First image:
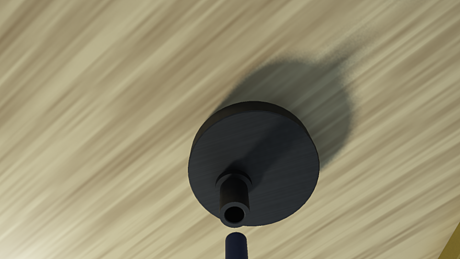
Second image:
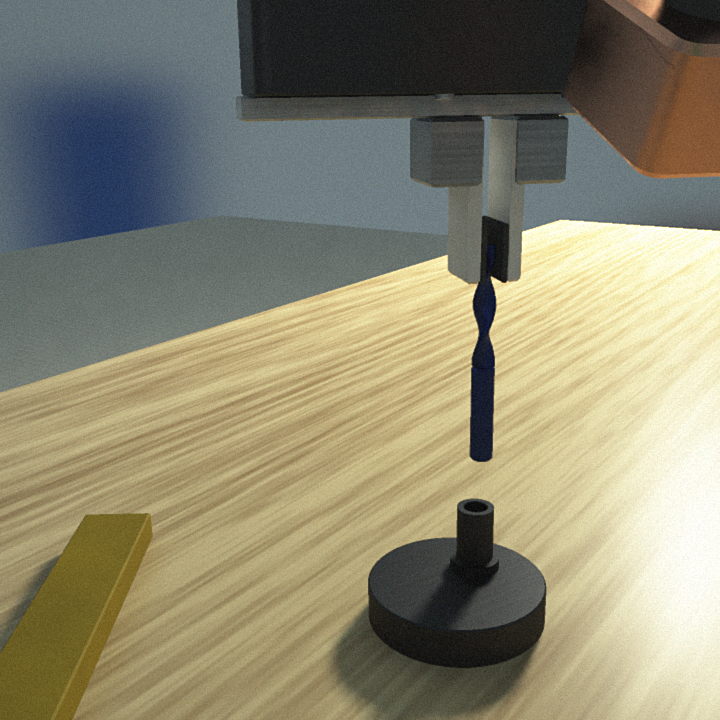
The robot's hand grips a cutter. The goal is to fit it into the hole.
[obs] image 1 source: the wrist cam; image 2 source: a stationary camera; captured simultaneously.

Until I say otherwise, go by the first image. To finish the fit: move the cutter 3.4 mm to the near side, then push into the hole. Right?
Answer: Not yet. That move goes the wrong way. Move the cutter 3.4 mm to the far side. Then push it straight in.
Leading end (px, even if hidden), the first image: [236, 239]
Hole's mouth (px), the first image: [234, 215]
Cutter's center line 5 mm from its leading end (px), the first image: [236, 250]
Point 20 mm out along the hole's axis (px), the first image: [236, 252]
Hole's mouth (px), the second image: [475, 506]
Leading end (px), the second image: [481, 458]
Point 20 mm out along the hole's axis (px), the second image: [476, 447]
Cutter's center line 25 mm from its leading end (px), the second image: [482, 380]
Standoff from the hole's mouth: 17.7 mm
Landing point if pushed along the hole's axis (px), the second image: [479, 511]
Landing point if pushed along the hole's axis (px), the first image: [234, 207]
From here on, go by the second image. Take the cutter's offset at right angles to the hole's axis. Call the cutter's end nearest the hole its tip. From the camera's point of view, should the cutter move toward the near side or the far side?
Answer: Toward the far side.
